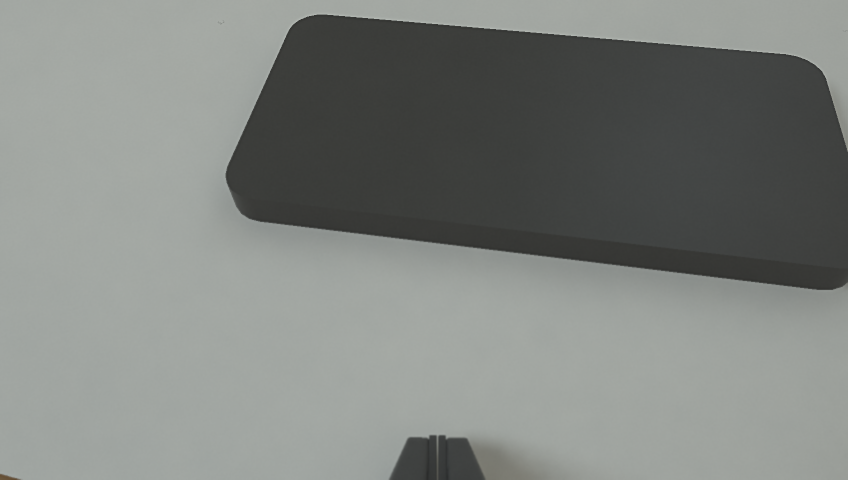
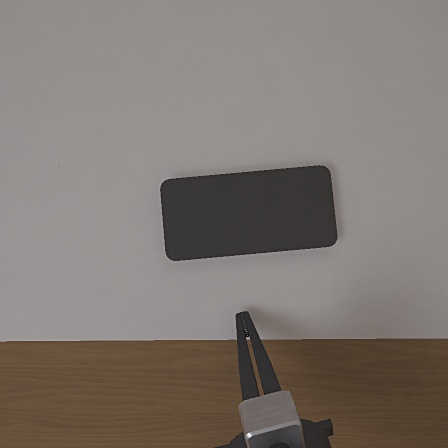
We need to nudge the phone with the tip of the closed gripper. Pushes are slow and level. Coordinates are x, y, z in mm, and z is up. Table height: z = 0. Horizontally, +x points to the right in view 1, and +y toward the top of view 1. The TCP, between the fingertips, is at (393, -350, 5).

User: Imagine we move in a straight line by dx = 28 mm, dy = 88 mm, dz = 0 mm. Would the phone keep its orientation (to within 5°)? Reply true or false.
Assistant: true

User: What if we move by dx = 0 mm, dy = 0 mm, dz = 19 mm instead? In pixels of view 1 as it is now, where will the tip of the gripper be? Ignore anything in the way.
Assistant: (437, 418)
